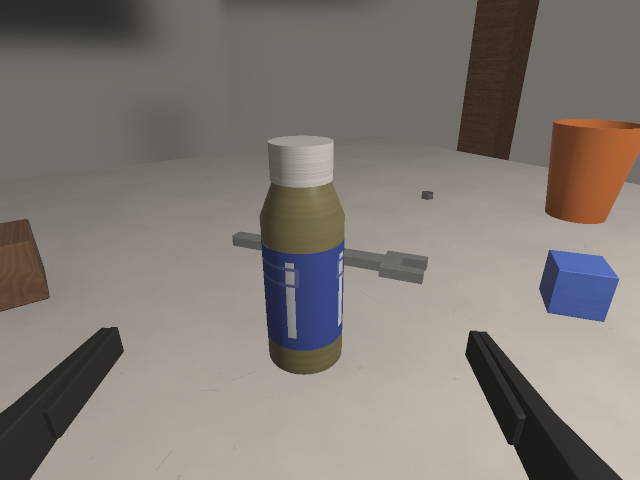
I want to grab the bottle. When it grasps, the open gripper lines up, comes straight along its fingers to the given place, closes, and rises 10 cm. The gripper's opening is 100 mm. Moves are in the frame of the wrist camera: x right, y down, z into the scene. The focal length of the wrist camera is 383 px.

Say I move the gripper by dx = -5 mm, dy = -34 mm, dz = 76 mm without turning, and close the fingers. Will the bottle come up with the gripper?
Yes.

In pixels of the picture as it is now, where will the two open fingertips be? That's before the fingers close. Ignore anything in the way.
(192, 230) and (397, 230)

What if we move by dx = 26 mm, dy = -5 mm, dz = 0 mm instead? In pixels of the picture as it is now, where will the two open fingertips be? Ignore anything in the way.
(210, 321) and (556, 324)

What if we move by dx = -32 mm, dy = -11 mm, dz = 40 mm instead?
(93, 285) and (346, 287)

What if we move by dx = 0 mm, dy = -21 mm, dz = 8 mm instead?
(135, 266) and (456, 268)

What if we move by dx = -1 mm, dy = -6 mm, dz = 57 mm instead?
(187, 291) and (414, 293)

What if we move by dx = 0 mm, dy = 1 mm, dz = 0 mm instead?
(120, 343) and (465, 346)
